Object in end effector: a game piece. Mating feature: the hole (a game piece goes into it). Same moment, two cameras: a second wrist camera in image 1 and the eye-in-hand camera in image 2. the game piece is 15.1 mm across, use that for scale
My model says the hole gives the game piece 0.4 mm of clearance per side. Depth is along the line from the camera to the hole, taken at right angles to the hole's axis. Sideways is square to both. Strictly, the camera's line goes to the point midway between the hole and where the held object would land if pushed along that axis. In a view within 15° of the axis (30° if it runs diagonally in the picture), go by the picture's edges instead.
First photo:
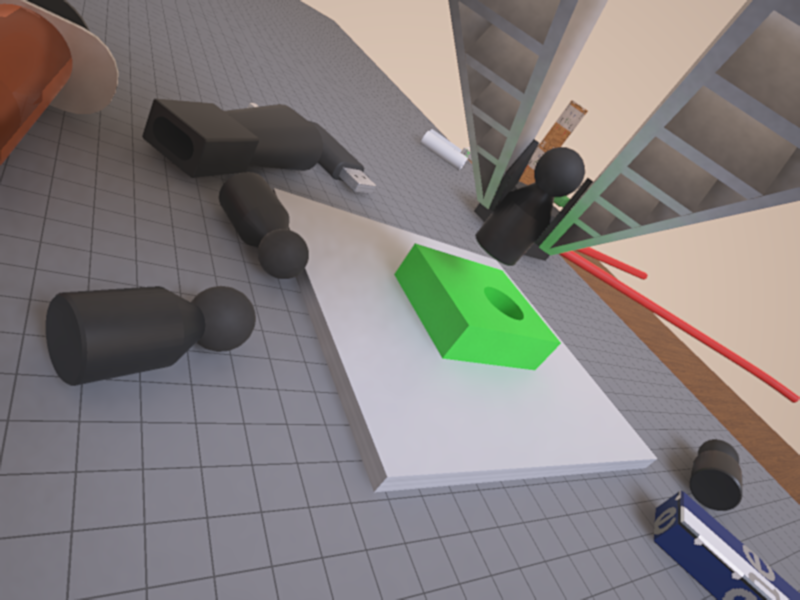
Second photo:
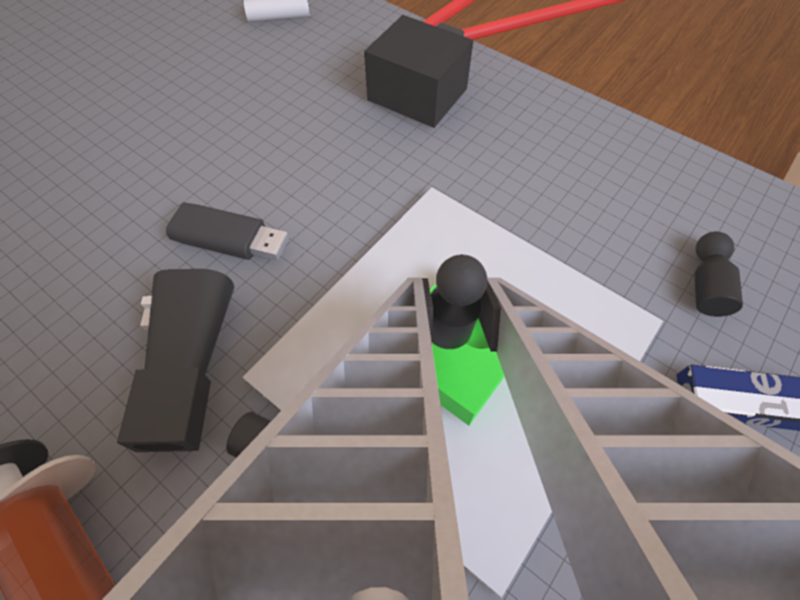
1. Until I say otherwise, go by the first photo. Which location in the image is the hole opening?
(504, 303)
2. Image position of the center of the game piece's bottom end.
(494, 250)
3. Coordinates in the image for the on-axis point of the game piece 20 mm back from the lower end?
(538, 197)
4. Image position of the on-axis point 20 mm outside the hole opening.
(543, 255)
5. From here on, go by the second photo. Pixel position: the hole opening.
(480, 327)
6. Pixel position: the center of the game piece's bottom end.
(448, 328)
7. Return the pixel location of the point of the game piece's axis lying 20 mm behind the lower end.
(456, 296)
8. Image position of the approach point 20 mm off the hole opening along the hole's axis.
(489, 298)
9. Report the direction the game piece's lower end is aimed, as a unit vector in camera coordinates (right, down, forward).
[-0.04, 0.49, 0.87]
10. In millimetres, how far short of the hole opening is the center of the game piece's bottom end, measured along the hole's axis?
14.0 mm
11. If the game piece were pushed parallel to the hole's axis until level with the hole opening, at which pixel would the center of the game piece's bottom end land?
(444, 346)
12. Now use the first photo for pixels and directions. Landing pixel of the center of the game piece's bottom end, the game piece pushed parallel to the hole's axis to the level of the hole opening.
(467, 284)
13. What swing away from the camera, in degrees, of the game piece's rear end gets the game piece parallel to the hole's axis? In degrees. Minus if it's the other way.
0
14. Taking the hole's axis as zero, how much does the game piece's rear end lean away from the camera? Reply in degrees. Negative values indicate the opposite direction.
0
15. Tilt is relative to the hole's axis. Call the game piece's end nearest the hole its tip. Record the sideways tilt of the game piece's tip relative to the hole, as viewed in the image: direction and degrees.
Left, 2°
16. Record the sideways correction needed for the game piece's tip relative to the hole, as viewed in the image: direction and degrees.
Right, 2°
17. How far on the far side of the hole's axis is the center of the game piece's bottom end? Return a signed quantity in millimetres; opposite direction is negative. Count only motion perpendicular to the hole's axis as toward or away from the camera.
-7.0
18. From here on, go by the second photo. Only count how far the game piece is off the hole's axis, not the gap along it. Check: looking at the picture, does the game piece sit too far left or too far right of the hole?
Too far left
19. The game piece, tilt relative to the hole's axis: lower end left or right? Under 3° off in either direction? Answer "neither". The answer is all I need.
neither
